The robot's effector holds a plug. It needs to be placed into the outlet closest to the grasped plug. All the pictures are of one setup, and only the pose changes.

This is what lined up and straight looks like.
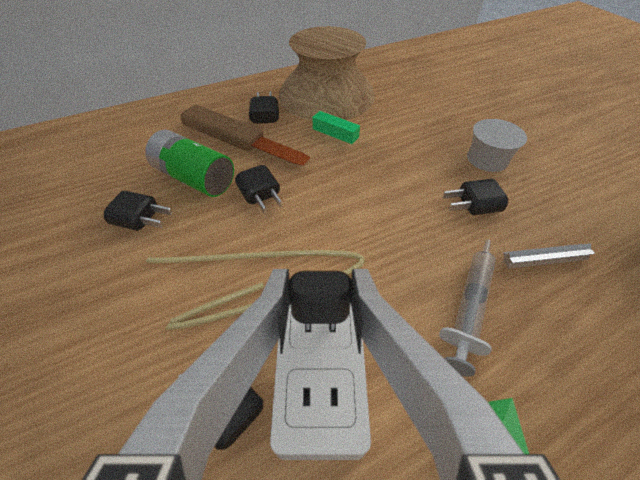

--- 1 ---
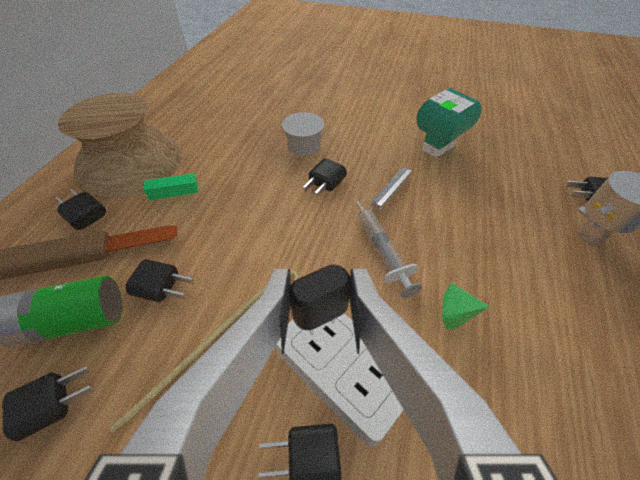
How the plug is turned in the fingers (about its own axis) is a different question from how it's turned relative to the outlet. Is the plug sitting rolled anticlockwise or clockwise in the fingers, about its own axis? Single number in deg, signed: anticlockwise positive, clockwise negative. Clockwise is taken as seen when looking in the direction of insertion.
28
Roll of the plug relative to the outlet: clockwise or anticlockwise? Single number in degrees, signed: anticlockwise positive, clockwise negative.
-18
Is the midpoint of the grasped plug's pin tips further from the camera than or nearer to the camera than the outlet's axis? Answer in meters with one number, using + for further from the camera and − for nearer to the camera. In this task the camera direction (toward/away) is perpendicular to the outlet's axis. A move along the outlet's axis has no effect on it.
-0.0047
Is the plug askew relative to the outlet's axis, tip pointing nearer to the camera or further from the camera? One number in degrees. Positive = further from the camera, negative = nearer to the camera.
0
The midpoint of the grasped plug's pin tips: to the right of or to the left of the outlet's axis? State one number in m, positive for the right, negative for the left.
-0.0010
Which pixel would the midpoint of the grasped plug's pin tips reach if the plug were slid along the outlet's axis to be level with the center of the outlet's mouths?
[320, 346]
